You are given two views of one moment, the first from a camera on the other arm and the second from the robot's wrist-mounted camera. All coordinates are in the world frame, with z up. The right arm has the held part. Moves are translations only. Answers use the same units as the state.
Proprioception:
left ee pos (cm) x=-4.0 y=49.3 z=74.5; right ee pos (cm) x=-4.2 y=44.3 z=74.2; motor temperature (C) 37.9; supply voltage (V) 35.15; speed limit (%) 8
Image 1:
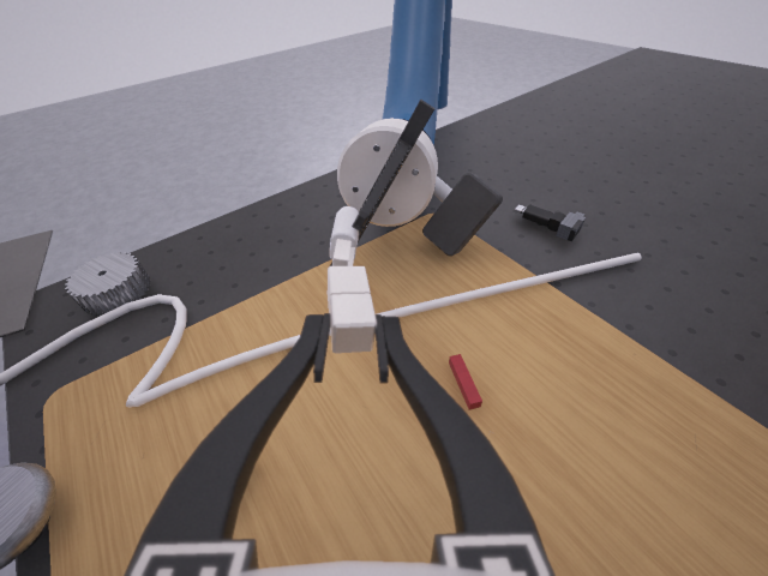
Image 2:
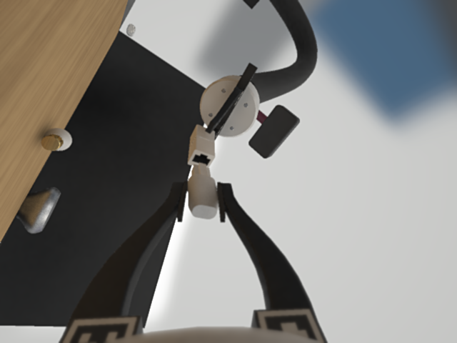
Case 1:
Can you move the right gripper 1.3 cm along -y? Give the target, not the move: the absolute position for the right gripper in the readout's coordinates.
x=-4.2 y=43.0 z=74.2
